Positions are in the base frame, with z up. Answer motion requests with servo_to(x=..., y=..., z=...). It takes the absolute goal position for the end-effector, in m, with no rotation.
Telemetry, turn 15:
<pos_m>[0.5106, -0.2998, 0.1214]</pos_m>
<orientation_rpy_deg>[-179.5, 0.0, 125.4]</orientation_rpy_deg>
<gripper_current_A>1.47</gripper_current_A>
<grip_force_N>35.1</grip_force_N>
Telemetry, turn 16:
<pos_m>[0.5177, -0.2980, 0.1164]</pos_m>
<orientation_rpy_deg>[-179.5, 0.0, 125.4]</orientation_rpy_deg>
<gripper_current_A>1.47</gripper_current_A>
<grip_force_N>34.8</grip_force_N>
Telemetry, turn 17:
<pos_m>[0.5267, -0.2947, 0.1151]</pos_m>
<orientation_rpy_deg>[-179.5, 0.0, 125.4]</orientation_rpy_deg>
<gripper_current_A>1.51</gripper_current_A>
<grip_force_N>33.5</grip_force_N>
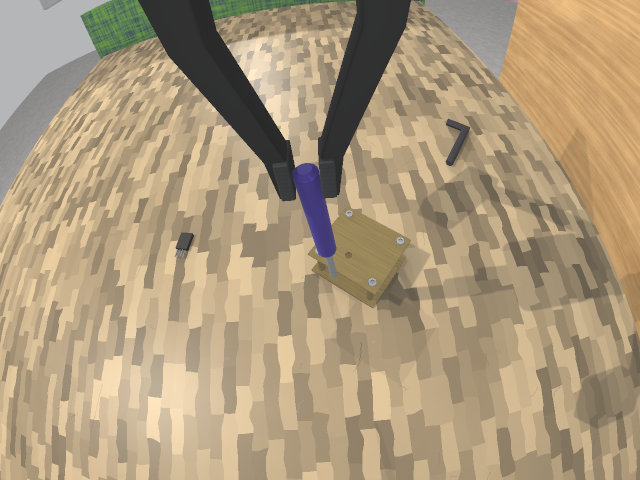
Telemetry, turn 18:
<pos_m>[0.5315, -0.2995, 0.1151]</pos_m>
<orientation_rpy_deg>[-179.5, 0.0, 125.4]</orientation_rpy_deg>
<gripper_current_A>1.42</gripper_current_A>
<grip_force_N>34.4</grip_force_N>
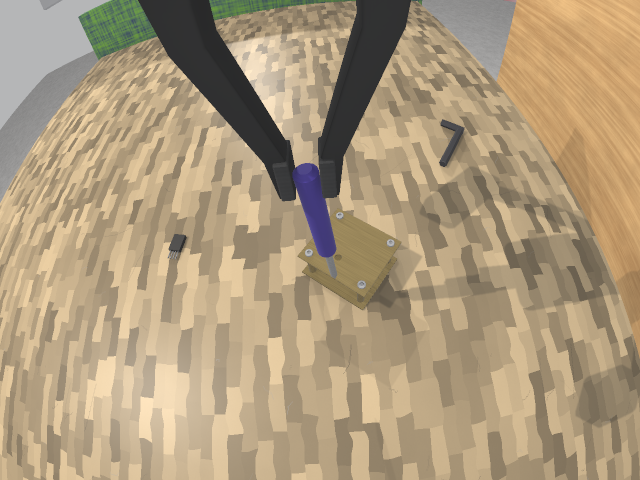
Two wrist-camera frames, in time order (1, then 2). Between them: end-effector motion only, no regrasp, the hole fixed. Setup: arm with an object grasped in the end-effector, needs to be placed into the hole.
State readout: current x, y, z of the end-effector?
[0.5315, -0.2995, 0.1151]

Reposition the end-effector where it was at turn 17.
servo_to(x=0.5267, y=-0.2947, z=0.1151)

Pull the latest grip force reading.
34.4 N
